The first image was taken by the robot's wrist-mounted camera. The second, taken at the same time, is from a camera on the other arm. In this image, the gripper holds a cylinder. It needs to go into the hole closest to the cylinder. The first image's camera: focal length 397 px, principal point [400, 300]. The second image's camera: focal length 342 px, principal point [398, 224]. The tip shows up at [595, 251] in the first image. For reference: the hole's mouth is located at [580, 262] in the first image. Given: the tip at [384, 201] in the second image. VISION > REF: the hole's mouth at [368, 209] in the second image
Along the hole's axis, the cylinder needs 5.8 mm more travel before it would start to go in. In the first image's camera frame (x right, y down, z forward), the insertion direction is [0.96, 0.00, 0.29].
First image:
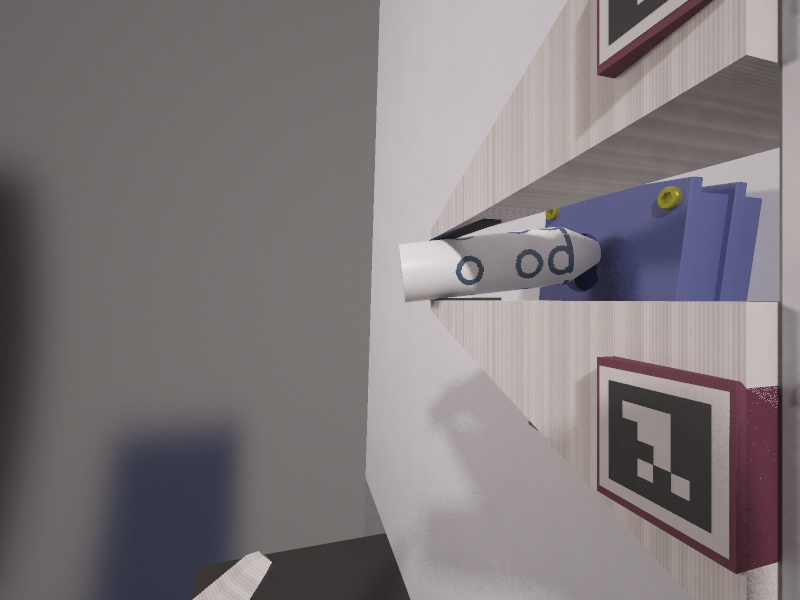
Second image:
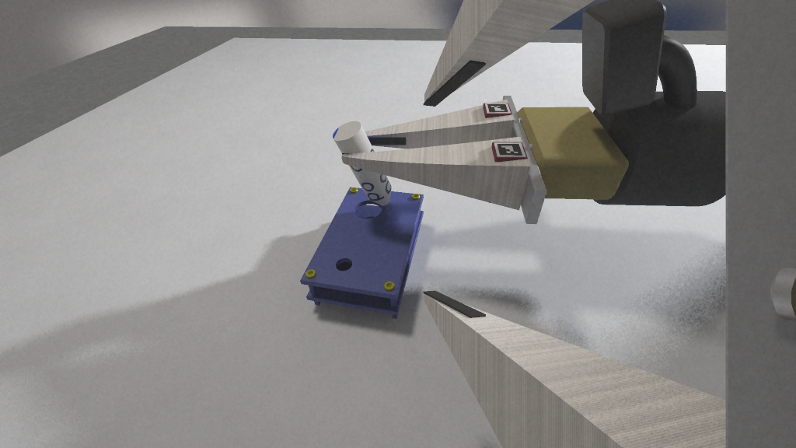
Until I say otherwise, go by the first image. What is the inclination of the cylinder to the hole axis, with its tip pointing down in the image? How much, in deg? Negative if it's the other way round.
-8
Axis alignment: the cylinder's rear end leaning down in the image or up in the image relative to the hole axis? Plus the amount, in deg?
8 degrees down
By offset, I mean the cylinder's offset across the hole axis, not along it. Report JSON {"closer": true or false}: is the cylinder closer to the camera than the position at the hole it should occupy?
{"closer": true}
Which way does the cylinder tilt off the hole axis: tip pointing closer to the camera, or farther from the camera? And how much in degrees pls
16 degrees closer
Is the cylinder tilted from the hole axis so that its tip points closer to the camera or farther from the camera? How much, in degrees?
16 degrees closer
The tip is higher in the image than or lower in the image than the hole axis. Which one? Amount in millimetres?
4.1 mm higher
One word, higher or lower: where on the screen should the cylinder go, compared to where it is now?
lower
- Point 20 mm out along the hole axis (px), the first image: [535, 261]
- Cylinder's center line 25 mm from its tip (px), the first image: [523, 260]
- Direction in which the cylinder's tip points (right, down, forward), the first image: [0.99, -0.11, 0.01]
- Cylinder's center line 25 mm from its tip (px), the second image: [372, 178]
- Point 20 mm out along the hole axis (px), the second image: [365, 188]
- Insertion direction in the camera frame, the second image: [0.05, 0.73, 0.68]
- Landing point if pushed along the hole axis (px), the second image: [385, 207]
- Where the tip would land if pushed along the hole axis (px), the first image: [608, 252]
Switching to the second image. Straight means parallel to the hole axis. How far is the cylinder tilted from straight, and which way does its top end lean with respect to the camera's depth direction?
3 degrees, top end toward the camera
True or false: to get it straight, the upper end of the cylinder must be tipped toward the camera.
False
